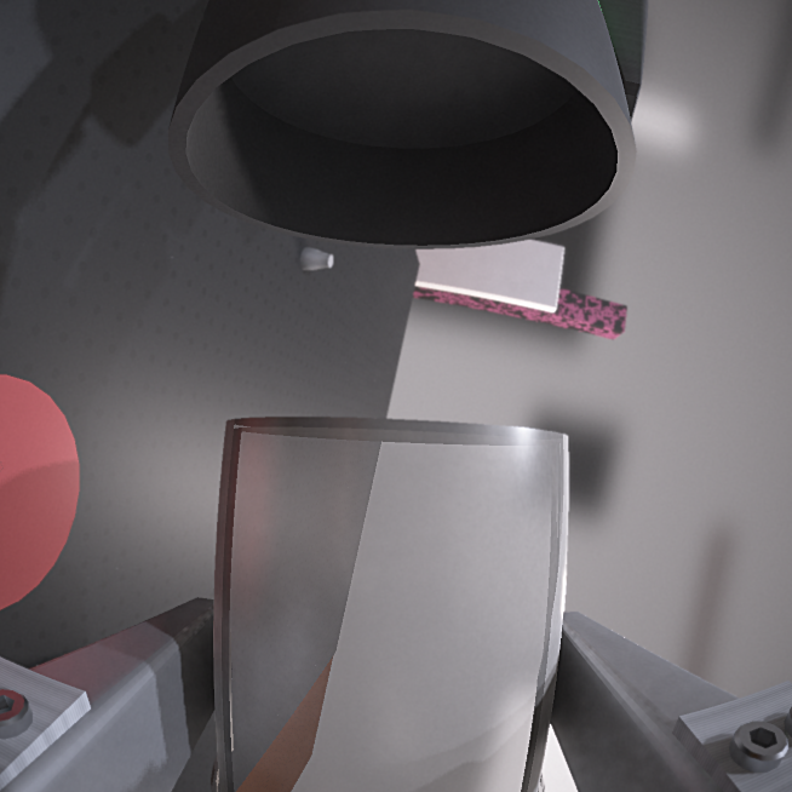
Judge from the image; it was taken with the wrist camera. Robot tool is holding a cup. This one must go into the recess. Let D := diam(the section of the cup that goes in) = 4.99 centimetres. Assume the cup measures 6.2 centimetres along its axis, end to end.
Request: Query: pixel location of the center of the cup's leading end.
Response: (396, 431)
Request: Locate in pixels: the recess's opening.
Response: (401, 178)
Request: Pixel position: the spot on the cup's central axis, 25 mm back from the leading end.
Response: (388, 594)
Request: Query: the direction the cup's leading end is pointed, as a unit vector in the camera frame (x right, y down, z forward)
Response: [0.05, -1.00, 0.04]
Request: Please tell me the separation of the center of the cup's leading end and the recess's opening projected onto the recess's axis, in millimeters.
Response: 38
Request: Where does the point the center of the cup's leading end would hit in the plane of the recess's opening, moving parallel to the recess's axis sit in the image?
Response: (405, 192)
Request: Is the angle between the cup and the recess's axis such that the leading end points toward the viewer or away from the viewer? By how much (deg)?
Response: 7° away
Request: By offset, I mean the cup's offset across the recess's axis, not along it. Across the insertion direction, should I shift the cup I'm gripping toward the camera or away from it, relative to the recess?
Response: I should shift it toward the camera.
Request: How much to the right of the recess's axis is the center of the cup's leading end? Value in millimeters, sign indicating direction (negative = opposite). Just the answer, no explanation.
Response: +1
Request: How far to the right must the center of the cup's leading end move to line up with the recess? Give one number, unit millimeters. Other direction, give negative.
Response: -1
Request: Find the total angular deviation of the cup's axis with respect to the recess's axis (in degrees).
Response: 7
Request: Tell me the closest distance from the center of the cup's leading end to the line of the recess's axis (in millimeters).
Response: 5
